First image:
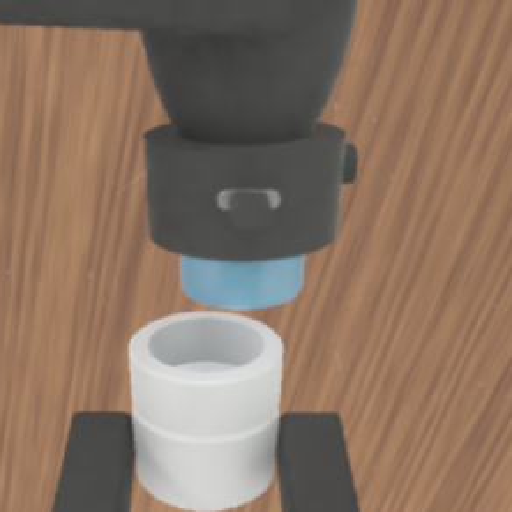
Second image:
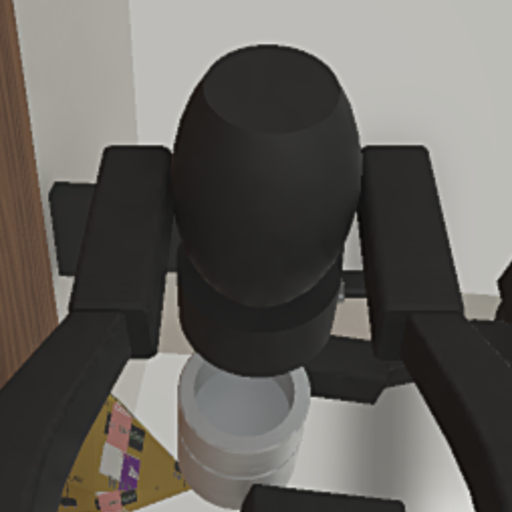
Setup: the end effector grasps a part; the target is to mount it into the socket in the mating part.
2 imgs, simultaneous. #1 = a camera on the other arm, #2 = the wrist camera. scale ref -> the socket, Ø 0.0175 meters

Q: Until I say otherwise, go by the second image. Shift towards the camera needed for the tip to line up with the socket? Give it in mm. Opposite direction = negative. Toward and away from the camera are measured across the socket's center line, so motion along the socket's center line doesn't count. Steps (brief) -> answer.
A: The second image: tip at (254, 334), socket at (244, 388)
The first image: tip at (241, 287), socket at (205, 343)
Let g be the gap along the axis, d the offset away from the second image's camera, and s the offset to the right in the second image
s ≈ 0.5 mm
In the second image it looks 9.0 mm out along the axis: 0.49 g + 0.87 d = 9.0
In the first image it looks 7.8 mm out along the axis: 0.89 g - 0.04 d - 0.46 s = 7.8
Solving: g = 9.3 mm, d = 5.1 mm
Answer: 5.1
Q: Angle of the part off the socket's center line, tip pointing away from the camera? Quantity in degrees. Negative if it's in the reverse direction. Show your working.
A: Tip at (254, 334)
50 mm back along its center line: (269, 115)
If it were straight, that would be at (283, 112)
The difference has a component of 4.4 px closer to the camera
At about 5.28 px/mm, that's 4.4 / 5.28 = 0.8 mm
Its back end leans asin(0.8 / 50) = 1° that way, so its tip points farther from the camera
Answer: 1
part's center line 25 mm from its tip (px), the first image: (244, 91)
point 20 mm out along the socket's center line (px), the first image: (206, 209)
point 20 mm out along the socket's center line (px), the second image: (252, 323)
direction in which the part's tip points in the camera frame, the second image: [-0.03, 0.71, 0.71]
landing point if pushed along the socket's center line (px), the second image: (250, 363)
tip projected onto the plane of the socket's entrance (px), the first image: (239, 346)
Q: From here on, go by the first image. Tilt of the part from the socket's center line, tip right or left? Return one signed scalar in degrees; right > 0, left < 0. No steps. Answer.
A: 1
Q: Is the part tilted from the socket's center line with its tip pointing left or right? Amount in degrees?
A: right, 1°
